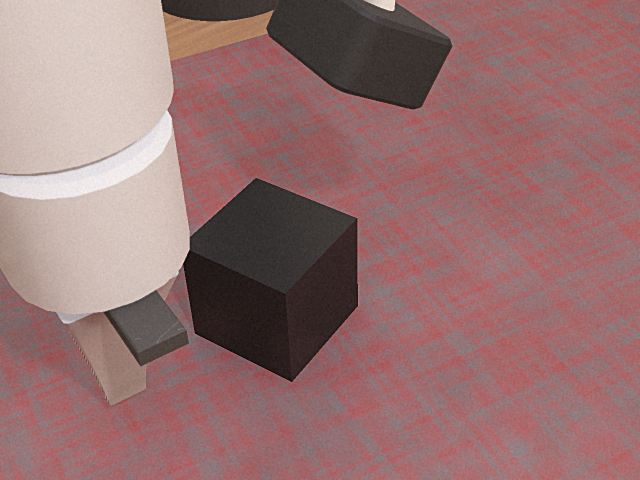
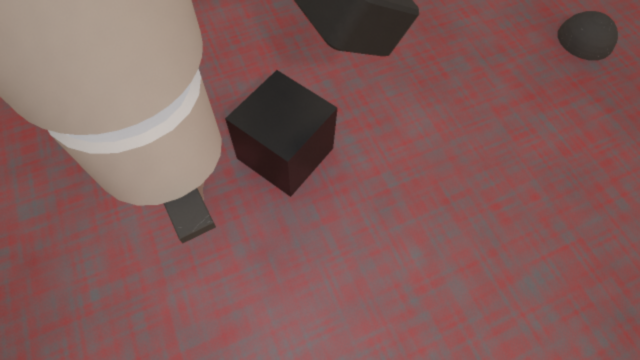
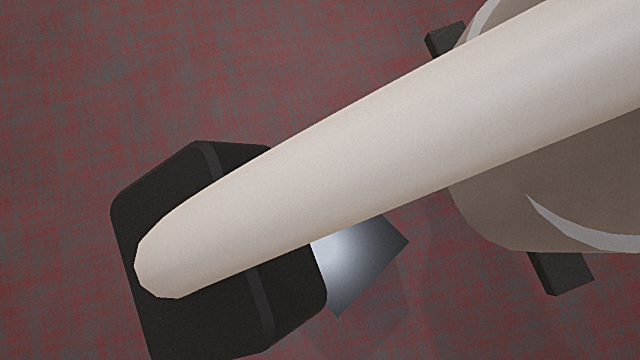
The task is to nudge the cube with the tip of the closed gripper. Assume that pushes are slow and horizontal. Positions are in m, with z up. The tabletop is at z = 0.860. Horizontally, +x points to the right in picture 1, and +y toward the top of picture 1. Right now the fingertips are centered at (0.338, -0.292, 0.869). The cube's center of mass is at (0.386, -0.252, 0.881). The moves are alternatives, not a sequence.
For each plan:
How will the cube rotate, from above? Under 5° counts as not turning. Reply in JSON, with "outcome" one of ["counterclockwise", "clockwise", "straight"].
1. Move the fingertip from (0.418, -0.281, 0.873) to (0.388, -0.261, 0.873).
{"outcome": "clockwise"}
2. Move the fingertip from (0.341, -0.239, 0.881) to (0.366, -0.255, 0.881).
{"outcome": "counterclockwise"}
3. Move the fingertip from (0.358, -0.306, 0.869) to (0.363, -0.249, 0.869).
{"outcome": "clockwise"}
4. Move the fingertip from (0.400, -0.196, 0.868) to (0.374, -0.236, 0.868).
{"outcome": "counterclockwise"}
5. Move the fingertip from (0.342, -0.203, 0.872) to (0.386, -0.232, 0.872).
{"outcome": "clockwise"}
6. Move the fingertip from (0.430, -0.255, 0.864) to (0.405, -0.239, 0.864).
{"outcome": "counterclockwise"}
